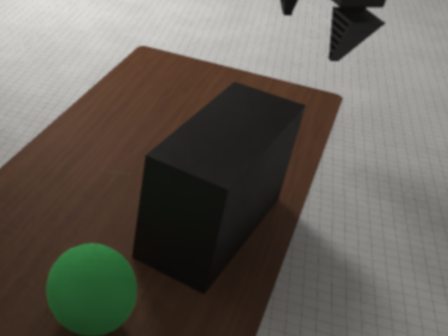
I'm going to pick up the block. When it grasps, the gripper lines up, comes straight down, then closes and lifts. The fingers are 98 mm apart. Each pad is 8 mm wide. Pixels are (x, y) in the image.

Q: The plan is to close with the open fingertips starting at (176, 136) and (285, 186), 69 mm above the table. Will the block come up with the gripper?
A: Yes.
